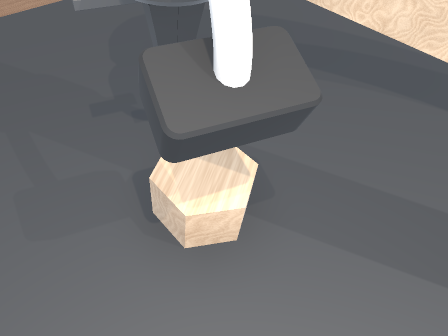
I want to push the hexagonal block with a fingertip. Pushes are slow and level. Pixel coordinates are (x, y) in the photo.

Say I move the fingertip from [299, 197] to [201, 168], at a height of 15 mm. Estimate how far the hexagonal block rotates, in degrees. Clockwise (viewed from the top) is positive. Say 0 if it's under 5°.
-39
